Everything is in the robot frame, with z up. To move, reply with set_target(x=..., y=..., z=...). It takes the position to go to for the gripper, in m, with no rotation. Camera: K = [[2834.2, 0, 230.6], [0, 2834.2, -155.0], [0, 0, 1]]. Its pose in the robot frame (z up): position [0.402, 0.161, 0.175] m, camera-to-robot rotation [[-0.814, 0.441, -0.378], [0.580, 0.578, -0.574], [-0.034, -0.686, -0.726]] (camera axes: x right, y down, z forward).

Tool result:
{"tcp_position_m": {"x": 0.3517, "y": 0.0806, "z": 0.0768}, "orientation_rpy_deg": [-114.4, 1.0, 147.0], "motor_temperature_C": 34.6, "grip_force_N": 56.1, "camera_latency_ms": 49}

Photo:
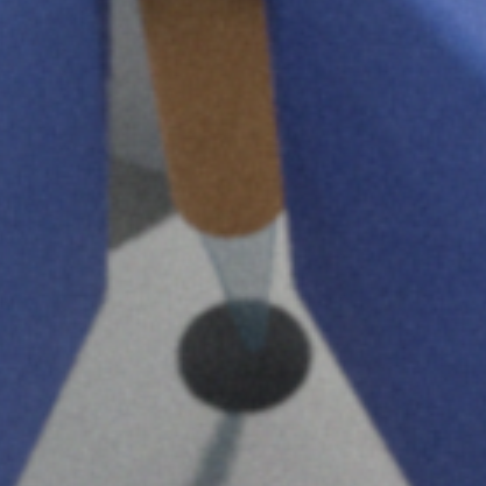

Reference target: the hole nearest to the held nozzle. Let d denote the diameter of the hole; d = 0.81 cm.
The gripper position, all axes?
{"x": 0.3517, "y": 0.0806, "z": 0.0768}
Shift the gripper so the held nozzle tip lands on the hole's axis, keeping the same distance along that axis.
set_target(x=0.3523, y=0.0802, z=0.0768)
